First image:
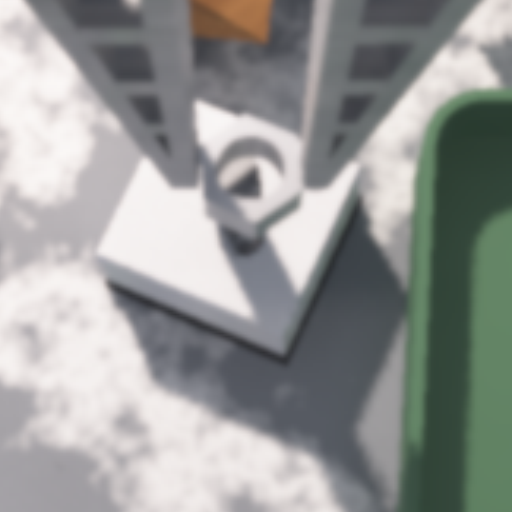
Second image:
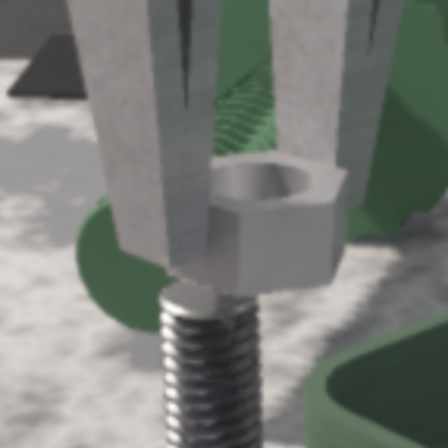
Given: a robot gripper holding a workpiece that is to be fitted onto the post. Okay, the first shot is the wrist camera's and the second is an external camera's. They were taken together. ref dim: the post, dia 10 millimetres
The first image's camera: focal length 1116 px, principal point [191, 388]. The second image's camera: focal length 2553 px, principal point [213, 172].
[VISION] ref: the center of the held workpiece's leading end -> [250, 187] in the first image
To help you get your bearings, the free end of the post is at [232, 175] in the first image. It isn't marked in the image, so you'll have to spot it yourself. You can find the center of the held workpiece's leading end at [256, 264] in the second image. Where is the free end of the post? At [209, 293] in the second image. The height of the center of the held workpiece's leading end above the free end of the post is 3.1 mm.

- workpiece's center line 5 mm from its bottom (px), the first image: [250, 176]
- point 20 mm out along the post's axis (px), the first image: [225, 124]
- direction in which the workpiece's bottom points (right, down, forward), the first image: [0.05, 0.20, 0.98]
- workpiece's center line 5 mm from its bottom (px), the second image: [257, 215]
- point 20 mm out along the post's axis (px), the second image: [201, 98]
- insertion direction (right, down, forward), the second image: [0.04, 0.93, 0.36]
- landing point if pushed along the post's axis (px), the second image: [257, 293]
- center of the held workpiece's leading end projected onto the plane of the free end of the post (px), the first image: [250, 194]
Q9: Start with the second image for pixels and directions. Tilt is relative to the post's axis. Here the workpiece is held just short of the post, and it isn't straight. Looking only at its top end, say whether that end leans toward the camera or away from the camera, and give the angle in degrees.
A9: Away from the camera, 2°
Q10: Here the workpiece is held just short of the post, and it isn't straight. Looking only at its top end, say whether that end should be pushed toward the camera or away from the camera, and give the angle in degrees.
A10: Toward the camera, 2°
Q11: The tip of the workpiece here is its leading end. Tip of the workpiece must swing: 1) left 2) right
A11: 2
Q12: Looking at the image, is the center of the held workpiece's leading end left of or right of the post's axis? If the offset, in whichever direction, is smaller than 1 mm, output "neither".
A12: right
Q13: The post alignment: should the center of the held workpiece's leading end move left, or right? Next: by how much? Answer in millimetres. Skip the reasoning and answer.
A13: left, 5 mm
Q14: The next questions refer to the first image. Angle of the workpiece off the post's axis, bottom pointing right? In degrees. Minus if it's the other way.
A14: -3
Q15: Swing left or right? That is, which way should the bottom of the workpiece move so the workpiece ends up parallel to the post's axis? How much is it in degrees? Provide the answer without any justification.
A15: right, 3°
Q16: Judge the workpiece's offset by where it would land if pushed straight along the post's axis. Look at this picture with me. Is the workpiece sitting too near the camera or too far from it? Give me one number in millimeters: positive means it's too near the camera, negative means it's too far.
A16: +4 mm
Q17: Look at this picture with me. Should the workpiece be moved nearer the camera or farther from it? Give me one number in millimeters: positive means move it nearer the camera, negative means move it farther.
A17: -4 mm
